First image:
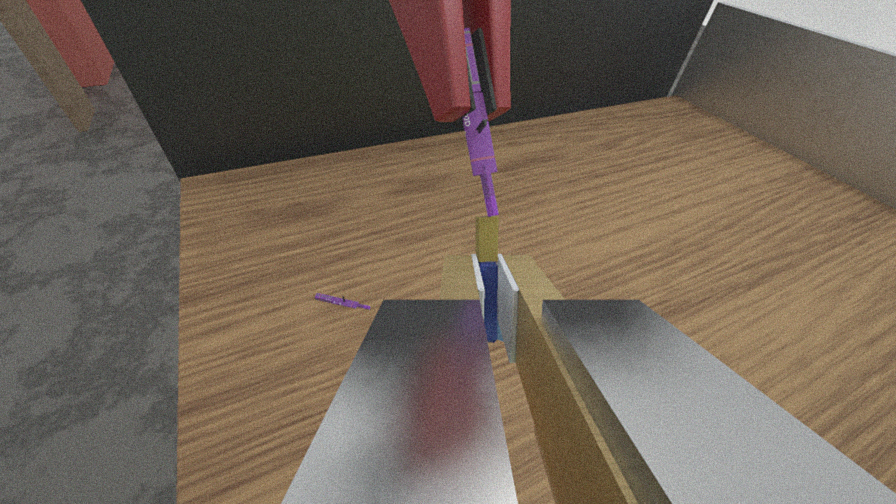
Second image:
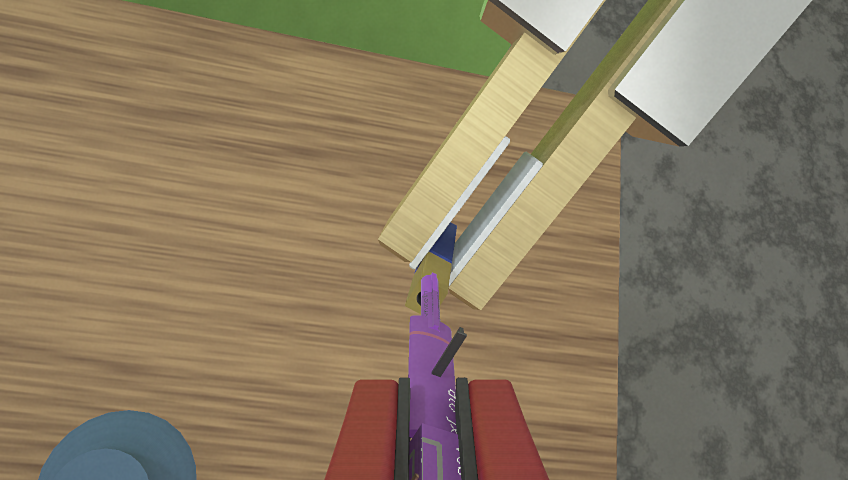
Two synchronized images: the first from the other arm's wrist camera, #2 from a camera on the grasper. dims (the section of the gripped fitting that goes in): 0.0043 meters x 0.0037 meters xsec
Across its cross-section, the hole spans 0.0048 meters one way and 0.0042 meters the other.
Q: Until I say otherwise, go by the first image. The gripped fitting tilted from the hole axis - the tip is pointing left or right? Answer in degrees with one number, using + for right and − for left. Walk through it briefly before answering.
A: Tip at [493, 215]
30 mm back along its center line: [476, 126]
If it were straight, that would be at [493, 123]
The difference has a component of 17.1 px left
At about 3.04 px/mm, that's 17.1 / 3.04 = 5.6 mm
Its tail end leans asin(5.6 / 30) = 11° that way, so its tip points right
Answer: 11

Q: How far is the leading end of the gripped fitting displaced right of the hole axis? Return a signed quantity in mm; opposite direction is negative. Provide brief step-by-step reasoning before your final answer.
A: Tip at [493, 215], hole at [486, 216]
Gap along the axis ≈ 0.5 mm
Pushed straight in, it lands at [493, 217]
Its miss has a component of 6.6 px right
Scale that way ≈ 2.91 px/mm
Offset = 6.6 / 2.91 = 2.3 mm
Answer: 2.3

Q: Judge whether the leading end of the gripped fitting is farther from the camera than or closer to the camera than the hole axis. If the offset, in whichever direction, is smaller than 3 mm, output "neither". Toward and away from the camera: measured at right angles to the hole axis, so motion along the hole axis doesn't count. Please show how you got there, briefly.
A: The first image: tip at [493, 215], hole at [486, 216]
The second image: tip at [429, 281], hole at [426, 298]
Let g be the gap along the axis, d the offset away from the first image's camera, and s the offset to the right in the first image
s ≈ 2.3 mm
In the first image it looks 0.3 mm out along the axis: 1.0 g + 0.04 d = 0.3
In the second image it looks -3.7 mm out along the axis: 0.46 g + 0.77 d - 0.43 s = -3.7
Solving: g = 0.5 mm, d = -3.8 mm
Answer: closer

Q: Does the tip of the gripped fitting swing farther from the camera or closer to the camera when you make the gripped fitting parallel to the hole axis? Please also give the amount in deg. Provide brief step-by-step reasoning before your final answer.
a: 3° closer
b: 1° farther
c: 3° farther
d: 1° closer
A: If it were straight, the gripped fitting would be seen about 88° from end-on
It's seen about 91° from end-on
Its tail end leans 91 - 88 = 3° farther from the camera, so its tip points closer to the camera
Answer: c
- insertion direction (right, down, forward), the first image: [0.01, 0.99, 0.15]
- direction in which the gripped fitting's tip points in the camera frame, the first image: [0.19, 0.98, 0.08]
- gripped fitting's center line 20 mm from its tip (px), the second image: [431, 344]
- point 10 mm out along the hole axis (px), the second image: [421, 321]
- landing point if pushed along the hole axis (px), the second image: [429, 280]

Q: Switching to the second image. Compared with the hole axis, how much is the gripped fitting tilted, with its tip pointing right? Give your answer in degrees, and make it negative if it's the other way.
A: -8

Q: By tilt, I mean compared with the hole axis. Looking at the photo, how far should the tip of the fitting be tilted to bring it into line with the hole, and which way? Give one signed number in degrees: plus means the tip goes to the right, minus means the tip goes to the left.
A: 8°
